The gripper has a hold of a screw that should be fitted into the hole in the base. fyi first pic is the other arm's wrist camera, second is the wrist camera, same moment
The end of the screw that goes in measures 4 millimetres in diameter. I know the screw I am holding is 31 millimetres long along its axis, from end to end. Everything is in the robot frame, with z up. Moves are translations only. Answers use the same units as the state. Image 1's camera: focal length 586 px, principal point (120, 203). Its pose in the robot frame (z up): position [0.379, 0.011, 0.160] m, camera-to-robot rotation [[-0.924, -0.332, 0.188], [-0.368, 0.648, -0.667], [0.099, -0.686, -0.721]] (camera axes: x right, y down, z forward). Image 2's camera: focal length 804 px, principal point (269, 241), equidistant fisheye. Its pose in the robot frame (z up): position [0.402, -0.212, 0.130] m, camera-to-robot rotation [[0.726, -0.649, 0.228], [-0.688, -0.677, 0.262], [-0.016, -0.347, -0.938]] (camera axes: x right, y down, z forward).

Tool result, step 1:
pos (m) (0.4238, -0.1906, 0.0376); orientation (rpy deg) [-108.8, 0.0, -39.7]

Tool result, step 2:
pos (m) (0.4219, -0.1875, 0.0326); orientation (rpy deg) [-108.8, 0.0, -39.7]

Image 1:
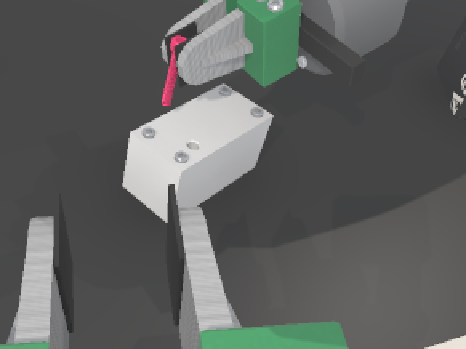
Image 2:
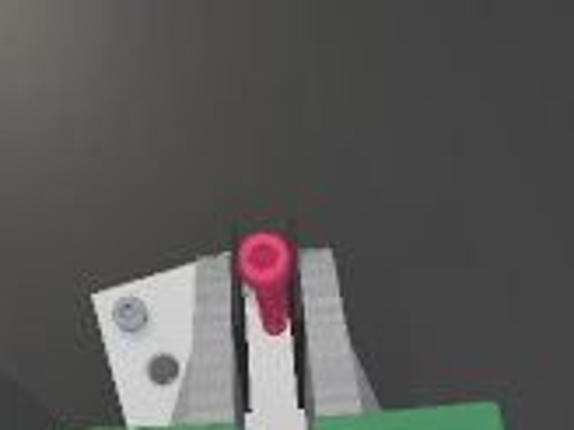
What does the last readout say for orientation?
[-108.8, 0.0, -39.7]

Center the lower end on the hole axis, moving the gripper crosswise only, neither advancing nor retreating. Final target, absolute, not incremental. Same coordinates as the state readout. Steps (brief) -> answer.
Now at (0.4219, -0.1875, 0.0326)
Move by (-0.0168, 0.0087, 0.0000)
x: 0.4219 - 0.0168 = 0.4051
y: -0.1875 + 0.0087 = -0.1788
z: 0.0326 + 0.0000 = 0.0326
Final answer: (0.4051, -0.1788, 0.0326)

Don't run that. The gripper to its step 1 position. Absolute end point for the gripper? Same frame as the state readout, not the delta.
(0.4238, -0.1906, 0.0376)
